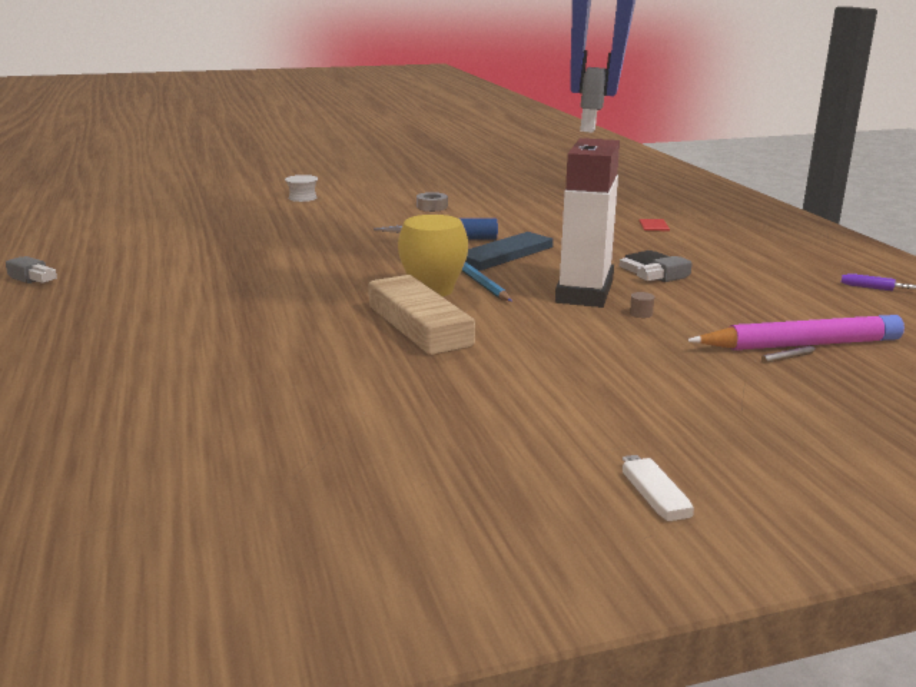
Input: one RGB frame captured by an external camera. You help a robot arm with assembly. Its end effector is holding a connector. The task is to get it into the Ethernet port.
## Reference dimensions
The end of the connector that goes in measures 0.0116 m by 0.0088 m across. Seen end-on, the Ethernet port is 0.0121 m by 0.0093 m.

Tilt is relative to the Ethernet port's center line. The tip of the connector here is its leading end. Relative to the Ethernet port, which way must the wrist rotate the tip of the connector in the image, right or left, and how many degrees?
Right, 3 degrees

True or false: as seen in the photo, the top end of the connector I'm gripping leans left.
False
